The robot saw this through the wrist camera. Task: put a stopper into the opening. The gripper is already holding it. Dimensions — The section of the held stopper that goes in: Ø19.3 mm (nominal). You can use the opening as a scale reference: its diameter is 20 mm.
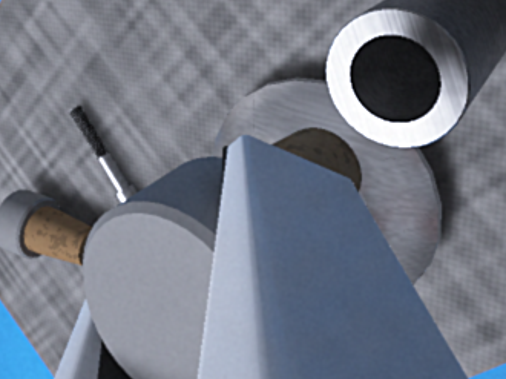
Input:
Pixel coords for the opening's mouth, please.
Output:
[393, 79]

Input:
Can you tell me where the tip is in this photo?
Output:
[319, 169]

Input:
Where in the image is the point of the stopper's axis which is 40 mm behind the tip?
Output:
[189, 289]

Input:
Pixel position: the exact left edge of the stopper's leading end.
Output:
[280, 158]

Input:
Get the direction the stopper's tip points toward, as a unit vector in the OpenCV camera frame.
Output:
[0.53, -0.23, 0.82]

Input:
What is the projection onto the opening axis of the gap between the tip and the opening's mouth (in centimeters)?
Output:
3.65 cm

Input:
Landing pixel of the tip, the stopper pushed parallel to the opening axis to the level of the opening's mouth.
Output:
[387, 101]

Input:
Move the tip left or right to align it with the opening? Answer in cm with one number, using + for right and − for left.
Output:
+0.09

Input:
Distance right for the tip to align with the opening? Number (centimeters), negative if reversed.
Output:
+0.09

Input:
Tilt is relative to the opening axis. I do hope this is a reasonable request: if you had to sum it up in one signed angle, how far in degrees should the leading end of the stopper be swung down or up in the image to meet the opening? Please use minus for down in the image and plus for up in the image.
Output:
+2.1°

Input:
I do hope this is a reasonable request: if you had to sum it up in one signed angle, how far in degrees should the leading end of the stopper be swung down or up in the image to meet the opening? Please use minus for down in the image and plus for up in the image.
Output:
+2.1°

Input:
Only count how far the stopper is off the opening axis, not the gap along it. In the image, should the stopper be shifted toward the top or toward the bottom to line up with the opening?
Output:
Toward the top

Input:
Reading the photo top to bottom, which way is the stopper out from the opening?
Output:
Toward the bottom
